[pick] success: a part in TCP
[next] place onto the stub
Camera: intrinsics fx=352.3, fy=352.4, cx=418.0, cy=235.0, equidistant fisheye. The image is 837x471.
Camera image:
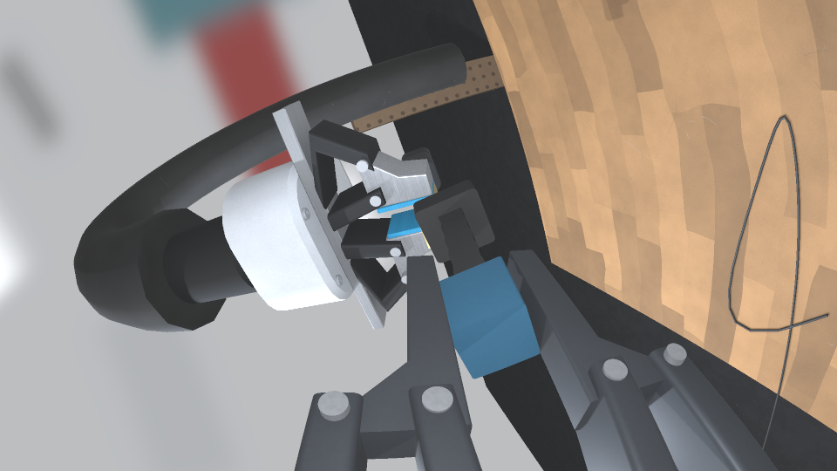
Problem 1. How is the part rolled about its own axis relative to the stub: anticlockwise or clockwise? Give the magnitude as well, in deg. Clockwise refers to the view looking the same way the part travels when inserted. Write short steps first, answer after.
Across its leading end, its midline runs from (424,228) to (480,204)
Matched to the stub, that would run from (423,226) to (481,206)
So it's rolled about 4° anticlockwise
=> anticlockwise, 4 degrees
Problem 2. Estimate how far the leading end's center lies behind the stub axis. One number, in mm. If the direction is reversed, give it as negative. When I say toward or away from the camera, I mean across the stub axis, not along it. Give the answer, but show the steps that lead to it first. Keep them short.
Leading end at (452,216), stub at (438,235)
Gap along the axis ≈ 0.8 mm
Pushed straight on, it lands at (451,215)
Its miss has a component of 14.3 px toward the viewer
Scale that way ≈ 2.53 px/mm
Offset = 14.3 / 2.53 = 5.7 mm
=> -5.7
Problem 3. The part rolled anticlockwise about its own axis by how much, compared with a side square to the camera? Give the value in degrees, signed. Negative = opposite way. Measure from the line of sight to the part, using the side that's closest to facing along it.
3
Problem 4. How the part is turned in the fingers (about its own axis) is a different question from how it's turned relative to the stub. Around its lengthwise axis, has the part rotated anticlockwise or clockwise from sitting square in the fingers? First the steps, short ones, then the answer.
Across its leading end, its midline runs from (424,228) to (480,204)
Square in the fingers, that would run from (421,217) to (482,215)
So it's rolled about 24° anticlockwise
=> anticlockwise
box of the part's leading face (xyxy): [411, 177, 490, 251]
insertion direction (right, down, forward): [-0.08, -0.48, 0.88]
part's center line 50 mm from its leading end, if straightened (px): (488,313)
